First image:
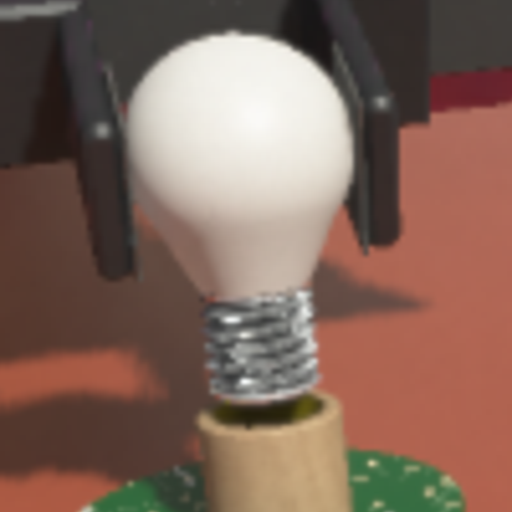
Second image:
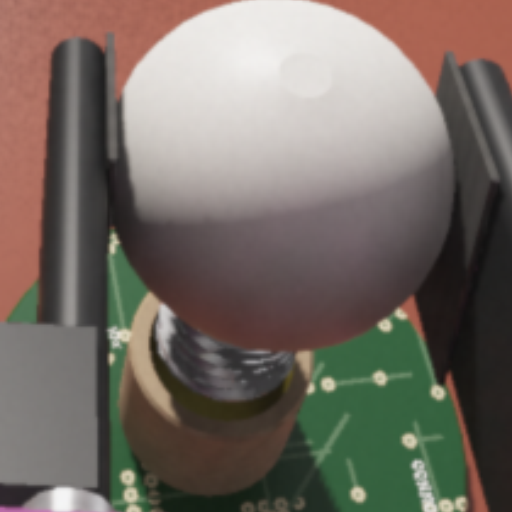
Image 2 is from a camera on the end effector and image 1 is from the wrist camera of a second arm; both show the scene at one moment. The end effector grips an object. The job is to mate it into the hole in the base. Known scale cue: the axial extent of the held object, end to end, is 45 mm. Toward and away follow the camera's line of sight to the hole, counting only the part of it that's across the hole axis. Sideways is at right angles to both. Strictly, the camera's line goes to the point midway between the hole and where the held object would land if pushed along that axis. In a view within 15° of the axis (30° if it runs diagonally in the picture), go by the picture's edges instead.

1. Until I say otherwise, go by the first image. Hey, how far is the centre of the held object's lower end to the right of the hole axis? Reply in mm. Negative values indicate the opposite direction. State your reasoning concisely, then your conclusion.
Lower end at x=266, y=387, hole at x=268, y=409
Gap along the axis ≈ 3.0 mm
Pushed straight in, it lands at x=268, y=409
Its miss has a component of 0.1 px to the right
Scale that way ≈ 8.02 px/mm
Offset = 0.1 / 8.02 = 0.0 mm
Answer: 0.0
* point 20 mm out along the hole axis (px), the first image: x=251, y=258
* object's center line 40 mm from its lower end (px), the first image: x=230, y=75
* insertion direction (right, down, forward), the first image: [0.03, 0.95, 0.32]
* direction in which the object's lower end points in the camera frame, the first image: [0.03, 0.95, 0.33]
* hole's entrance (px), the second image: x=222, y=348
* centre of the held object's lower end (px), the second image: x=225, y=335
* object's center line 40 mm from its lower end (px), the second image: x=294, y=109
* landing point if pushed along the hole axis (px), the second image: x=221, y=348
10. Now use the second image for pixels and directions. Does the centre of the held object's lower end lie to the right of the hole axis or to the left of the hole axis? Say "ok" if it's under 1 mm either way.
ok
